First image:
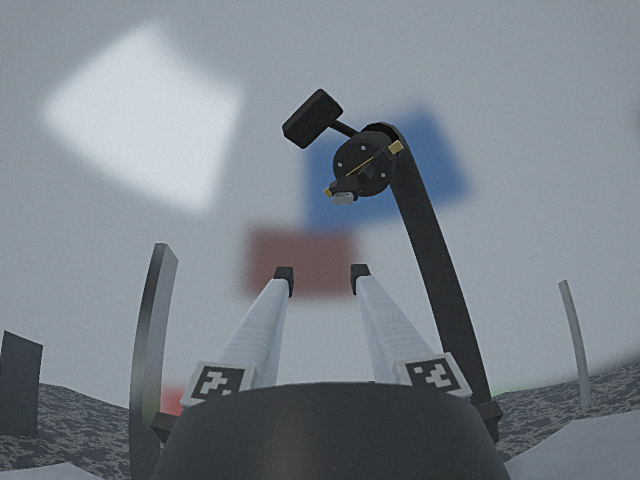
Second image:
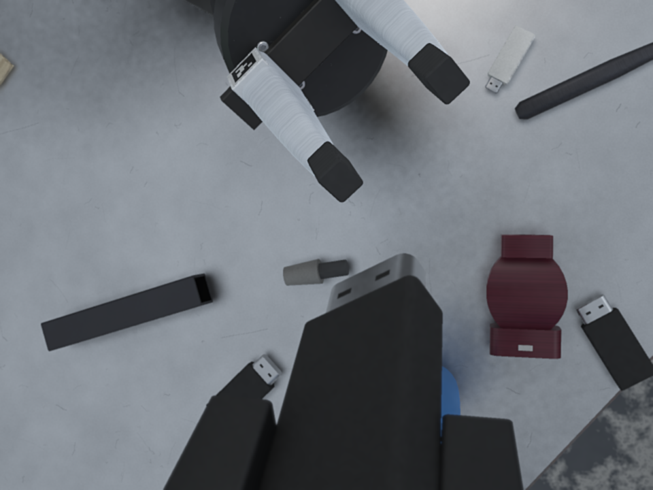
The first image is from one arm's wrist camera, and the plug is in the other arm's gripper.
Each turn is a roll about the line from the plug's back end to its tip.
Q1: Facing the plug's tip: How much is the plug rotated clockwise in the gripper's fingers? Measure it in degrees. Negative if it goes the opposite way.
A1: 31
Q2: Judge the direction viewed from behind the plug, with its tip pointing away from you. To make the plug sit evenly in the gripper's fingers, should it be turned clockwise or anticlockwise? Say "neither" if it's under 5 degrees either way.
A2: clockwise
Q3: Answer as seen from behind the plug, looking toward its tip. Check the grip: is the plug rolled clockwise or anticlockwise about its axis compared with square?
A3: anticlockwise
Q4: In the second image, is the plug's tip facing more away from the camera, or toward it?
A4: away
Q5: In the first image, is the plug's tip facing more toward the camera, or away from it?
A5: toward
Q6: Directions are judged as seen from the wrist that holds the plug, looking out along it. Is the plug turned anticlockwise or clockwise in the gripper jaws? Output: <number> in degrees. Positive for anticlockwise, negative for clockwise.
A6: 31
